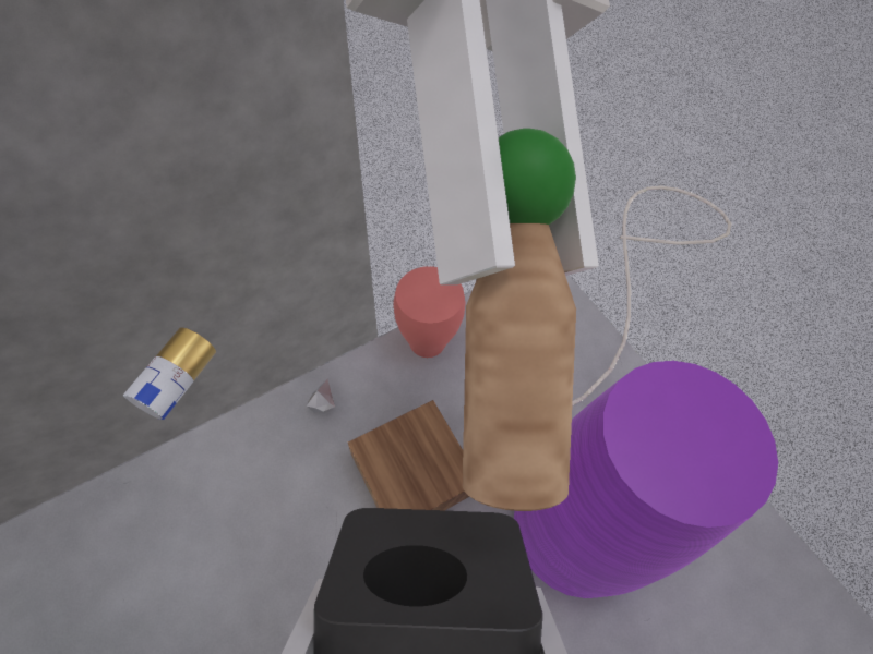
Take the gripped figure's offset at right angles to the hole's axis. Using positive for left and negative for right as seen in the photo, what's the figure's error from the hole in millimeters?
-18.7 mm
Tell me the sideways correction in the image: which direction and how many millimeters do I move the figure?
Left, 18.7 mm
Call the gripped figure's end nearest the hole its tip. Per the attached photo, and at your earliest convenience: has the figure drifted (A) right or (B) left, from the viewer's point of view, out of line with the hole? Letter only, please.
A
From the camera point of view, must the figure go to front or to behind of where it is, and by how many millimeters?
To behind, 2.4 mm
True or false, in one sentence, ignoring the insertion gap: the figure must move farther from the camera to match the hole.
True, it must move farther from the camera.
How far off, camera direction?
2.4 mm too close to the camera.
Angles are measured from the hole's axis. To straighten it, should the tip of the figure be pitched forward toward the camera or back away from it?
The tip should be pitched back away from the camera.
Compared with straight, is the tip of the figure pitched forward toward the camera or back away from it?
The tip is pitched forward toward the camera.
